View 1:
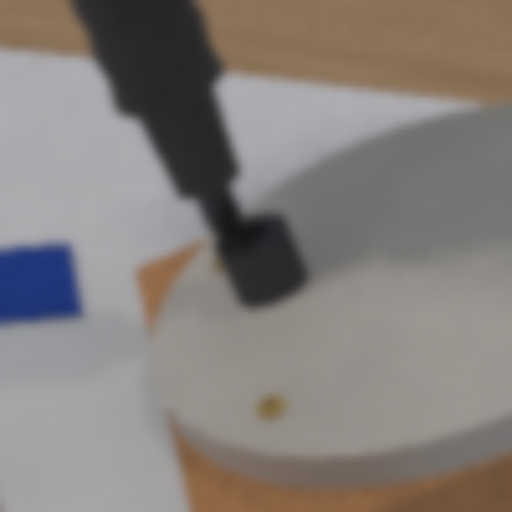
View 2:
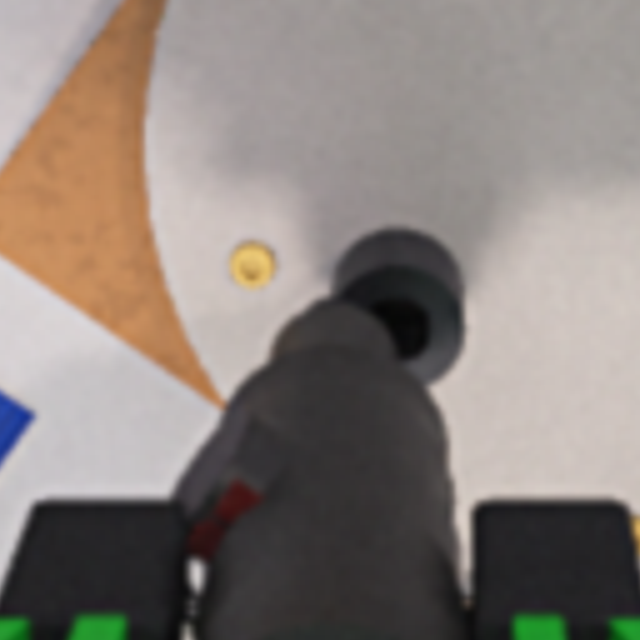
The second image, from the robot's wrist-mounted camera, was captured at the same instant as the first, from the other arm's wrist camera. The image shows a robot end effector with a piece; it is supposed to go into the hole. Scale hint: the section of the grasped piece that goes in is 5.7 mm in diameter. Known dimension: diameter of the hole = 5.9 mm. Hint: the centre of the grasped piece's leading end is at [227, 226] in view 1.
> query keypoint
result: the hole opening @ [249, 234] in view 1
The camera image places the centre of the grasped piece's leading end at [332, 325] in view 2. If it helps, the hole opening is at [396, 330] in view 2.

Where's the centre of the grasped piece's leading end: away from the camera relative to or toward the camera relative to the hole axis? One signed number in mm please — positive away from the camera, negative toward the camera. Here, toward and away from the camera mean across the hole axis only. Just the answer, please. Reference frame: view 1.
4.6
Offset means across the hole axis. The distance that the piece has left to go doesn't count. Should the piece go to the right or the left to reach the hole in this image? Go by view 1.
The right
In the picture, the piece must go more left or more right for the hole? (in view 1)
More right
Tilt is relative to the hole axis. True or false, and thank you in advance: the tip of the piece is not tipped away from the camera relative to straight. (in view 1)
False
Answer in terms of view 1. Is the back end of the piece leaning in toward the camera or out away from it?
toward
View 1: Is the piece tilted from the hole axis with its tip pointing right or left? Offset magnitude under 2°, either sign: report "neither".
neither
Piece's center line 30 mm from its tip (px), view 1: [155, 52]
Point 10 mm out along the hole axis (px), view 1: [225, 177]
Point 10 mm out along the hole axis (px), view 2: [395, 379]
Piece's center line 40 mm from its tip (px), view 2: [331, 558]
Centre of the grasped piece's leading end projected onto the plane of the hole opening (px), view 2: [332, 323]
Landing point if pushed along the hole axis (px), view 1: [227, 227]
